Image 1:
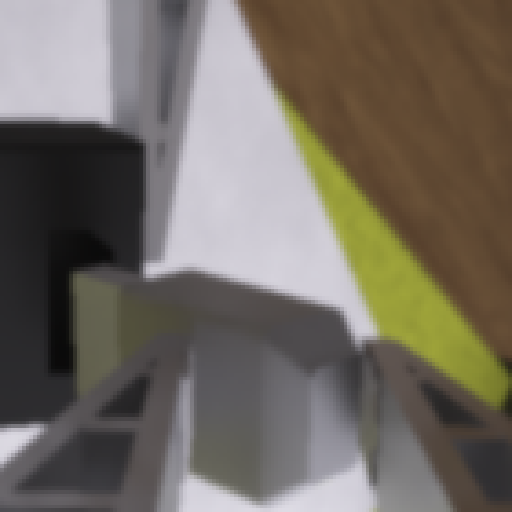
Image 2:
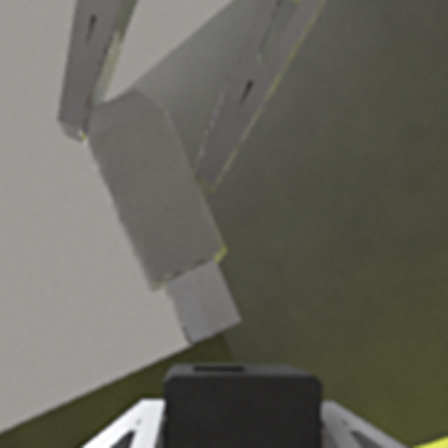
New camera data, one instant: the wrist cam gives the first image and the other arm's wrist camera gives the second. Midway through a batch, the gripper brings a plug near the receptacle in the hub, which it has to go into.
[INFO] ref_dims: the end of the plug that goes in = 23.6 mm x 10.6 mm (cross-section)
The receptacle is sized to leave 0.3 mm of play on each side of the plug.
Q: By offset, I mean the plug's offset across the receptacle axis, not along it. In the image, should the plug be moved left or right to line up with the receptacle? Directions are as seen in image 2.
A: Right

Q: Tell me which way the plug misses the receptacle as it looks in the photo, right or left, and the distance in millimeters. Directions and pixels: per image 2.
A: Left, 1.6 millimeters

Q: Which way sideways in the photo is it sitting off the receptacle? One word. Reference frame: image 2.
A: left

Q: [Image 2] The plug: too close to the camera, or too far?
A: Too far

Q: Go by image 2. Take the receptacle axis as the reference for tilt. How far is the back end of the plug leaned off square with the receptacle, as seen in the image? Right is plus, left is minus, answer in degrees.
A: -24°

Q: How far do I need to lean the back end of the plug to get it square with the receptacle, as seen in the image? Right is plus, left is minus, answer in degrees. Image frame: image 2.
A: 24°
